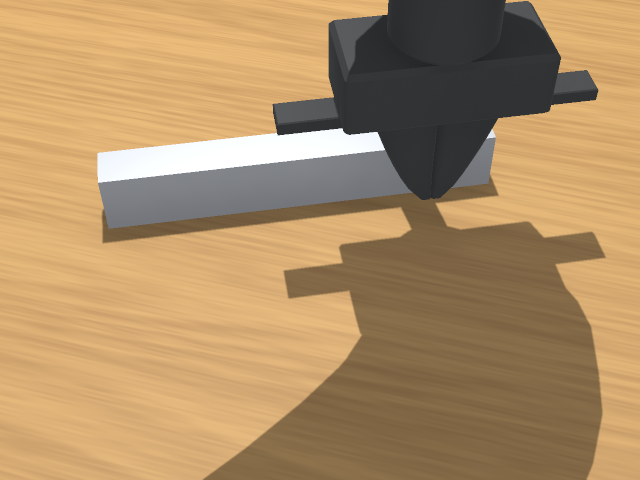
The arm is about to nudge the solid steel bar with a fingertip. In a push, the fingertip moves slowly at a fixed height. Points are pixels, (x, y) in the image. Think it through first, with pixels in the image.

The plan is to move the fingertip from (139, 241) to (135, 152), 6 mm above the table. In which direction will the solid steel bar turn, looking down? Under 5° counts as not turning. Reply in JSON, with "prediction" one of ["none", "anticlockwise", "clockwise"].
Center of mass: (298, 168)
Looking along the push, its line passes 74 mm left of the center of mass.
Pushing on the left turns it clockwise.
Answer: {"prediction": "clockwise"}
